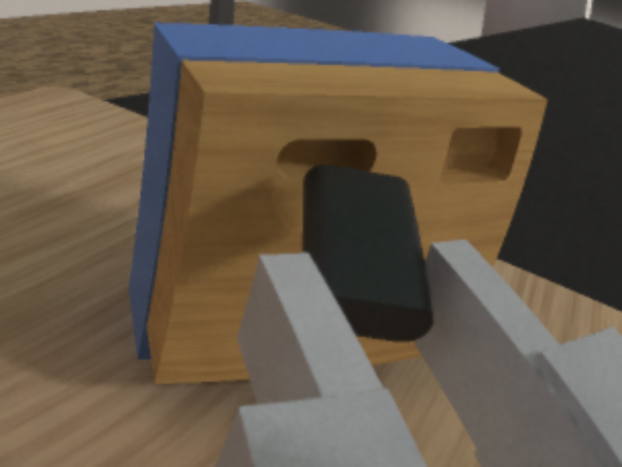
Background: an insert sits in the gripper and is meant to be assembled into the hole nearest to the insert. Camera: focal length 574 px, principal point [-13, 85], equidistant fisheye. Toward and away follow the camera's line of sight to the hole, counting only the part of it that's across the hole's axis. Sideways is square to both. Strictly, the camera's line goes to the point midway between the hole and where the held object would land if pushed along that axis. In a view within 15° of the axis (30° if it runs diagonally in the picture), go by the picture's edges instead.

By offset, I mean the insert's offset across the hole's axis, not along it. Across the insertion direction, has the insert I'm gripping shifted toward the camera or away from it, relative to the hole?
It has shifted away from the camera.
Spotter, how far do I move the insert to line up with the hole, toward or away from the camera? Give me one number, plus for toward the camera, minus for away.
+5 mm
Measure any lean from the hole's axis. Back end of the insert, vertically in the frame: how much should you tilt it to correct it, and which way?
20°, up
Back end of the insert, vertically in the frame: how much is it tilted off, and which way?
20°, down
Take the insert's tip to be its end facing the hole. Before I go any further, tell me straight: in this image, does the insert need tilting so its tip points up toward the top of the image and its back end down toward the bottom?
No
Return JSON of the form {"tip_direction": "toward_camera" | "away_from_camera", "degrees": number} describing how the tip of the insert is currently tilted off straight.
{"tip_direction": "away_from_camera", "degrees": 8}
